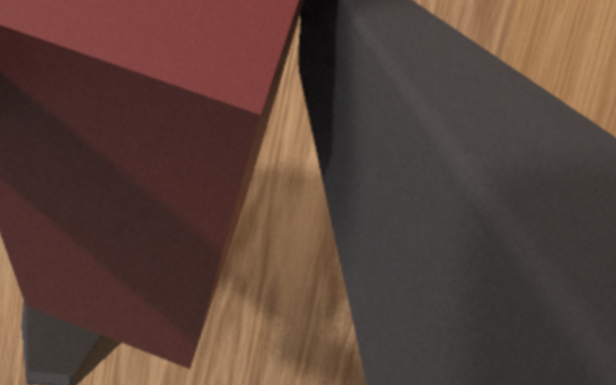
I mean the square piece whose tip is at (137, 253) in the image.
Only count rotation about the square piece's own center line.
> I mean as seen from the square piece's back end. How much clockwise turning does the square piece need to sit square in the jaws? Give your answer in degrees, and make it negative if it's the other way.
-19.3
